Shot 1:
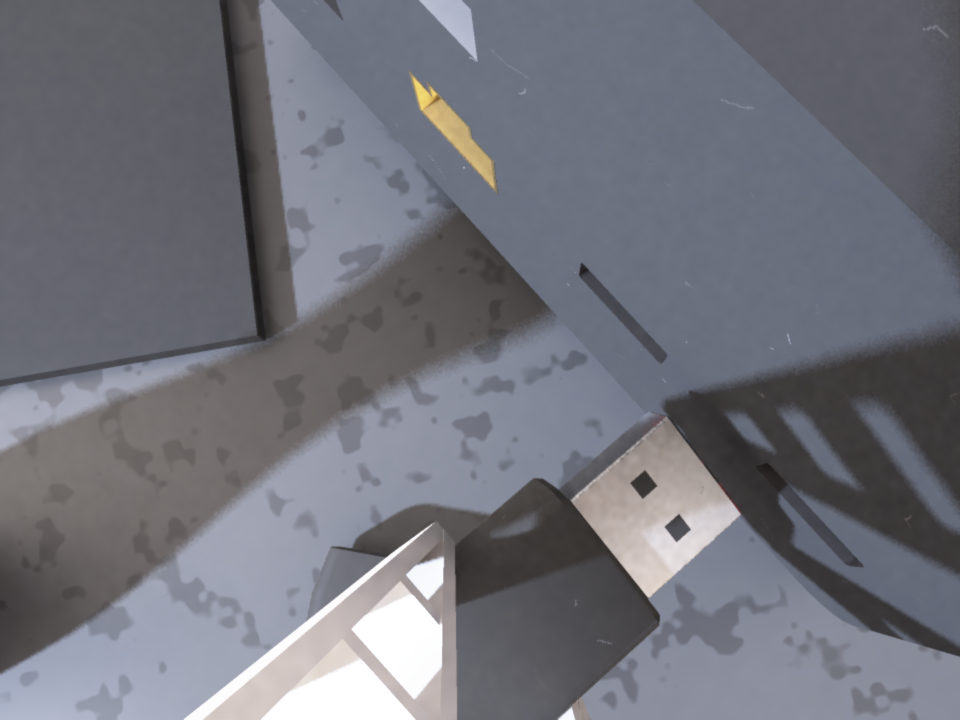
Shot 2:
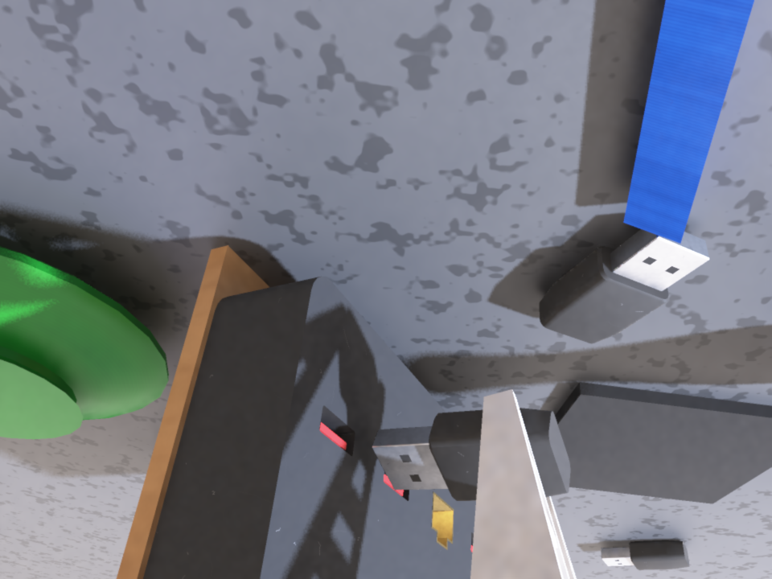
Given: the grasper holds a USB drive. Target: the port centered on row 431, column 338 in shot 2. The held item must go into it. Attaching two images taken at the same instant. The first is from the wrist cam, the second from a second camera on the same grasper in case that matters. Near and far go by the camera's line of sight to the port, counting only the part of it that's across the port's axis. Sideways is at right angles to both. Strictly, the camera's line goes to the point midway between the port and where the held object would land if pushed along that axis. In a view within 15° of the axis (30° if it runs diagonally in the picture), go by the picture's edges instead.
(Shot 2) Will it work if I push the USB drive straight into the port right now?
No. Swing the USB drive's rear end 2 degrees toward the top of the picture, pivoting on its tip. Turn it 21 degrees counterclockwise, as seen from its rear end. Shift the USB drive 6.0 mm toward the top of the picture and 8.8 mm to the near side. Then guide it straight in.
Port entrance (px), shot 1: (807, 515)
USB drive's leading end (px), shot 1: (696, 461)
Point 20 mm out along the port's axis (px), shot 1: (648, 658)
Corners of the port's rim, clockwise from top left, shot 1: (754, 466), (767, 462), (865, 567), (846, 565)
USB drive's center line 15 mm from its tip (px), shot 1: (575, 568)
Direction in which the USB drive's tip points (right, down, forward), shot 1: [0.76, -0.63, 0.13]
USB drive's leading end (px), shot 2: (385, 460)
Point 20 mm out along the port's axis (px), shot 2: (441, 419)
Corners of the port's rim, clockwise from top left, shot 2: (323, 404), (355, 432), (352, 457), (319, 430)
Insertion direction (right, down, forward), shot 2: [-0.90, 0.18, 0.39]
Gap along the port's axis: 4.7 mm
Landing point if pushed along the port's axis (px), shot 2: (363, 462)
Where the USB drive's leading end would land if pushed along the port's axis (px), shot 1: (733, 428)
